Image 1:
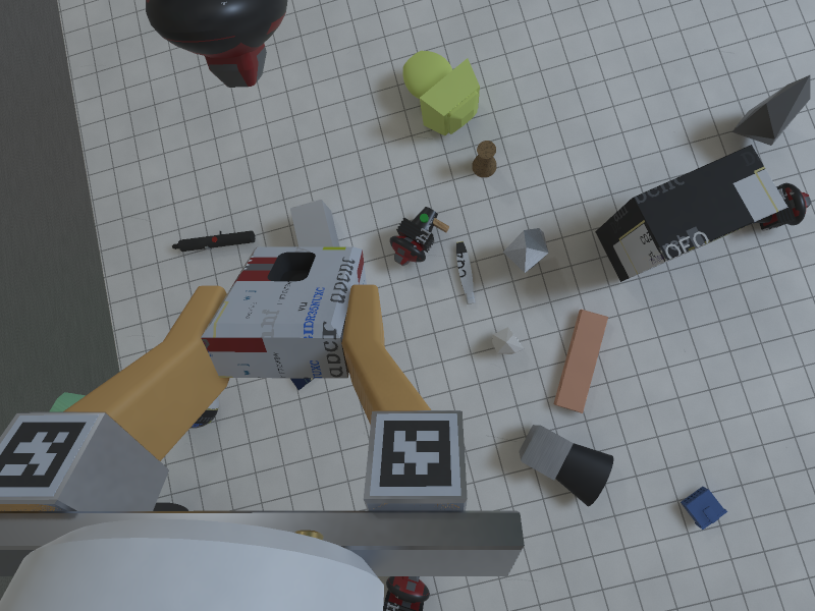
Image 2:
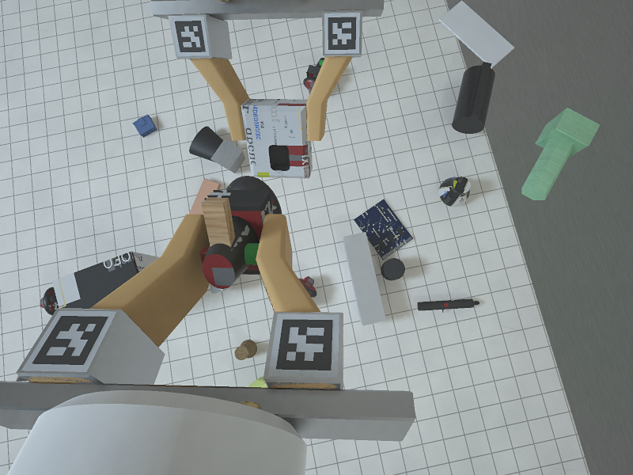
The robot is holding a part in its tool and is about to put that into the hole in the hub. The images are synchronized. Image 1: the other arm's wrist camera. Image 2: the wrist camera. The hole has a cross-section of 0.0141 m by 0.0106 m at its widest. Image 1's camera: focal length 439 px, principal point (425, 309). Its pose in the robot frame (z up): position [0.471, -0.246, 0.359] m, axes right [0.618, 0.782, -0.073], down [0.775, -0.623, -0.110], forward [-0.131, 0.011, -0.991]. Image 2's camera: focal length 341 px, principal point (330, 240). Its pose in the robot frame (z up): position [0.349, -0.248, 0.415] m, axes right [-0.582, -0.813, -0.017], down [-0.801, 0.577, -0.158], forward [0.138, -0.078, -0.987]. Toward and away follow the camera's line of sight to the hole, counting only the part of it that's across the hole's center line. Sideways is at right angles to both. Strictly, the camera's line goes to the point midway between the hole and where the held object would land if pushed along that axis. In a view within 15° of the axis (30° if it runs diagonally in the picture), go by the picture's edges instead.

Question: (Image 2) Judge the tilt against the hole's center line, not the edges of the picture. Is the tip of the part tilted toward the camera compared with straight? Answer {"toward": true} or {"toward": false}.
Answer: {"toward": false}
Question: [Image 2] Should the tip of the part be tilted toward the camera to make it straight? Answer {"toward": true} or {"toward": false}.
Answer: {"toward": true}
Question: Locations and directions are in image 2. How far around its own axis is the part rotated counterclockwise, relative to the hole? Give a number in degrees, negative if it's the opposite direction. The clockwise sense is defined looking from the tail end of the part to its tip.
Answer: 0.8
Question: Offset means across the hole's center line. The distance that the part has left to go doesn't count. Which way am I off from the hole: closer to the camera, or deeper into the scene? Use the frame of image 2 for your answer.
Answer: Deeper into the scene.
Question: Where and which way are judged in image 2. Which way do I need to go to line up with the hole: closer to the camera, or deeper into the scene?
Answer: Closer to the camera.
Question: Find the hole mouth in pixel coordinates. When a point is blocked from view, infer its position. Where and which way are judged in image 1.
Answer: (292, 266)
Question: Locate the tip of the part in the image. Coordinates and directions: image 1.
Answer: (245, 80)
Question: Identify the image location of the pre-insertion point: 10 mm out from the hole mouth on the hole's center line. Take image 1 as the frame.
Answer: (284, 233)
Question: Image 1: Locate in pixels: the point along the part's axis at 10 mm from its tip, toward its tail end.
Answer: (228, 25)
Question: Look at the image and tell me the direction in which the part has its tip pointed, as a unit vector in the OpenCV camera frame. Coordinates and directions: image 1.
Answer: [0.04, 0.70, 0.71]
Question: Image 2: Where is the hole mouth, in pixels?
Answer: (279, 158)
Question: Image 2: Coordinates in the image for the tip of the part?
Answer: (260, 204)
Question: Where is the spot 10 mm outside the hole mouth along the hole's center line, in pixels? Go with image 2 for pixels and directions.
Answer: (275, 165)
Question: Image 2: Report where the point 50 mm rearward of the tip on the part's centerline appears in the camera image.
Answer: (219, 270)
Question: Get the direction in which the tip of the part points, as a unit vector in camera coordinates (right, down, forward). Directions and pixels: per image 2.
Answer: [0.06, -0.48, 0.87]
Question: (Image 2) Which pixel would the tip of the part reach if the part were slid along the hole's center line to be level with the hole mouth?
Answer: (282, 163)
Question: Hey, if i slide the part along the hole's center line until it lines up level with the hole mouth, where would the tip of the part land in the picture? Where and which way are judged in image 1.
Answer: (290, 260)
